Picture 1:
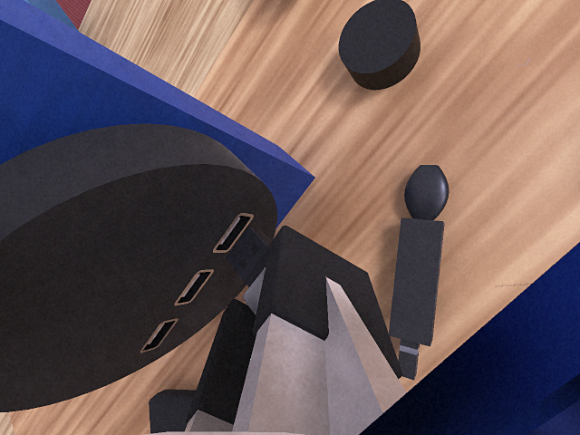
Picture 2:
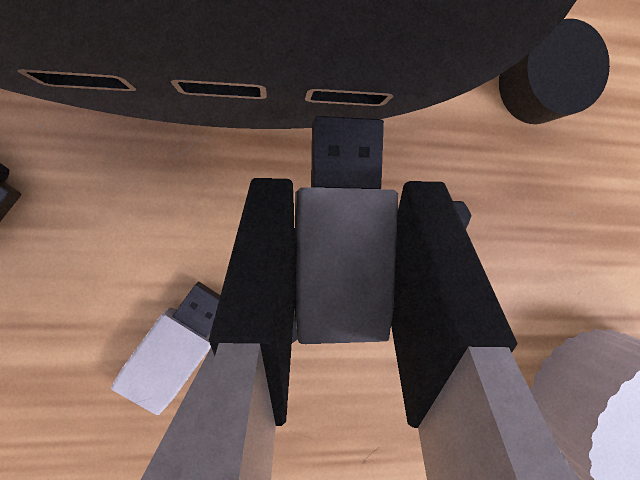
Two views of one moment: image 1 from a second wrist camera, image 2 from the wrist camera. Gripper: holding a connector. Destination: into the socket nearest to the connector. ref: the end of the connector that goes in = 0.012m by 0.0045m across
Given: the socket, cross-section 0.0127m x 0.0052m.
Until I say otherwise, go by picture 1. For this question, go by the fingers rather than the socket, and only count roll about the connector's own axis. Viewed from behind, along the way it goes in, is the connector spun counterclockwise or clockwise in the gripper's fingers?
clockwise
